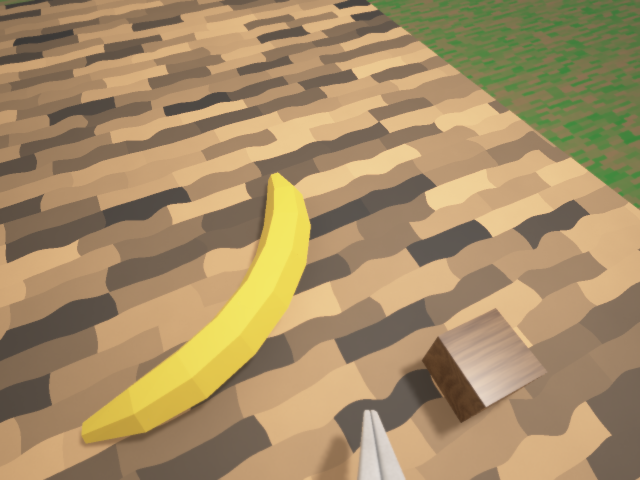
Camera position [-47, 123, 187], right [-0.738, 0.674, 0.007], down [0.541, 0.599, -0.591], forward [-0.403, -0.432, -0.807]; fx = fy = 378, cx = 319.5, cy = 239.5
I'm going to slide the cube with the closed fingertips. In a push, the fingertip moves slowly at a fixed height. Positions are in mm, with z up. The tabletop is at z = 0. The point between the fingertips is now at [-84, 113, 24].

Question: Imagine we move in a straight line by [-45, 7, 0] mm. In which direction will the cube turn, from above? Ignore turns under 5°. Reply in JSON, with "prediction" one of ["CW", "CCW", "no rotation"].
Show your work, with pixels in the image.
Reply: The push goes from [369, 417] to [452, 355].
In the image, it goes mostly right.
The center of mass is at [478, 365]. Projected to the push's height, it's at [485, 359].
The push's line passes above the center of mass.
Pushing right, above the center of mass, turns it clockwise.
Answer: {"prediction": "CW"}
